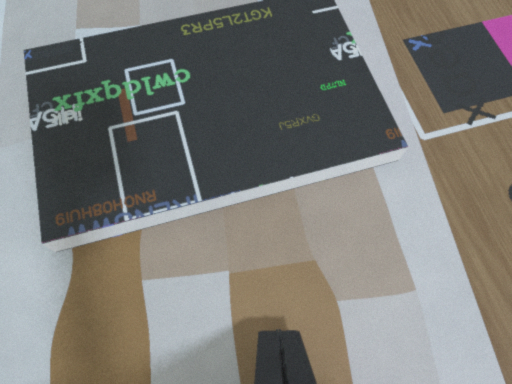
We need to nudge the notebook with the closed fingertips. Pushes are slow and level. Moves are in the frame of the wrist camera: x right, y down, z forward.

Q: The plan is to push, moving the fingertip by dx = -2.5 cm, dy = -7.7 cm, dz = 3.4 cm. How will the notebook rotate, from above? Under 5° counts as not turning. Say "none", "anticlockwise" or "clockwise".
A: none

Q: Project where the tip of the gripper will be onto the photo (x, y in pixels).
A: (217, 132)

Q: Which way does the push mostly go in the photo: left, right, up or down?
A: up

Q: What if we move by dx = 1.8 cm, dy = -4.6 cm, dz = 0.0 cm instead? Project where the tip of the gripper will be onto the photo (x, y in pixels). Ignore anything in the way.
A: (329, 206)
